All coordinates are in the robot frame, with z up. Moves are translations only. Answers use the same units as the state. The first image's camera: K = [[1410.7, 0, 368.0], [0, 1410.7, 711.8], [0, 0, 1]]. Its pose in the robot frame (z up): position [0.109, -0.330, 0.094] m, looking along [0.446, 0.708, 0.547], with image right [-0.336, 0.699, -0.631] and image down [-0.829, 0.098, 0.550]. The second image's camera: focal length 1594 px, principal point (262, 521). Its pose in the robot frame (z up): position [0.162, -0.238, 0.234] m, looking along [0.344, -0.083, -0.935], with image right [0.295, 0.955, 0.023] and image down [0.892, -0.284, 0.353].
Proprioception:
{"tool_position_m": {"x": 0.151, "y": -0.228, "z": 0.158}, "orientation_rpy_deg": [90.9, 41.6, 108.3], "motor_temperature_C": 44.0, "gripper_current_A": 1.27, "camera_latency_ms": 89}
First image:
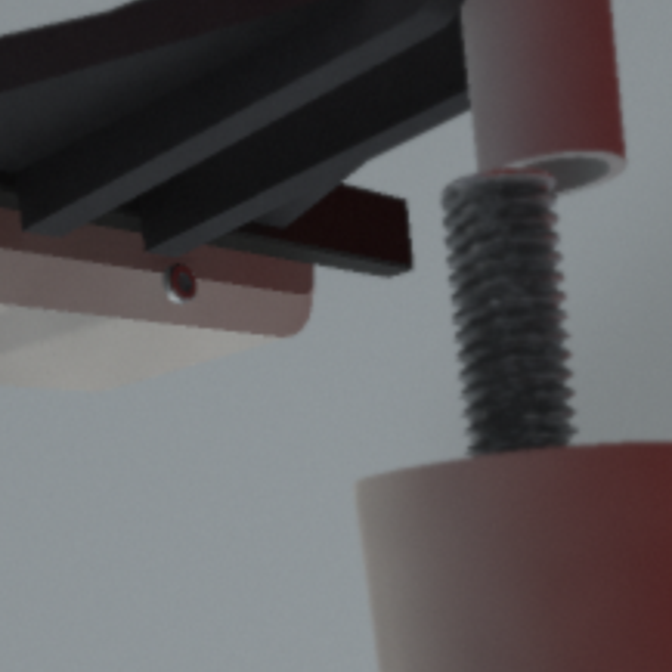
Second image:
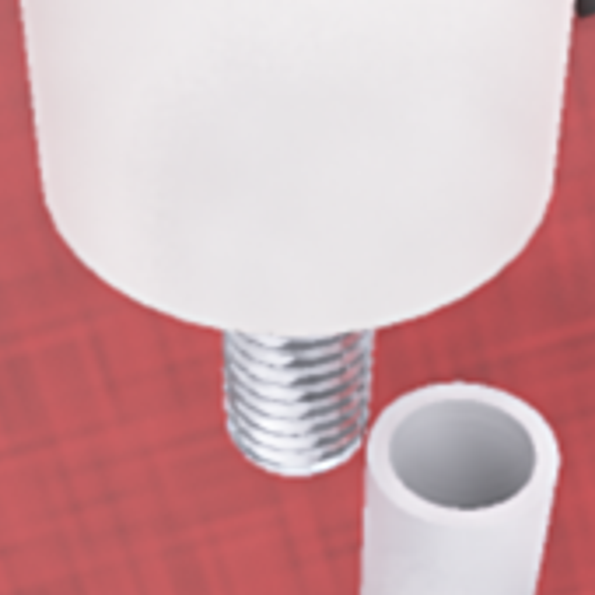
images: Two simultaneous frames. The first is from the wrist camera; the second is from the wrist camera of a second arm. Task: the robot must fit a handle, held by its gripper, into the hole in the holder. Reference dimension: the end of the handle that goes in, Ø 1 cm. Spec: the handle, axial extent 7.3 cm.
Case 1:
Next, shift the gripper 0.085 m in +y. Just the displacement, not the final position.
{"x": 0.000, "y": 0.085, "z": 0.000}
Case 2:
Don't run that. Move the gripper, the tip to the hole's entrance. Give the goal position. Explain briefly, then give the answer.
Now at {"x": 0.151, "y": -0.228, "z": 0.158}
Move by {"x": 0.006, "y": 0.010, "z": -0.001}
x: 0.151 + 0.006 = 0.157
y: -0.228 + 0.010 = -0.218
z: 0.158 - 0.001 = 0.157
So: {"x": 0.157, "y": -0.218, "z": 0.157}
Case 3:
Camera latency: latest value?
89 ms
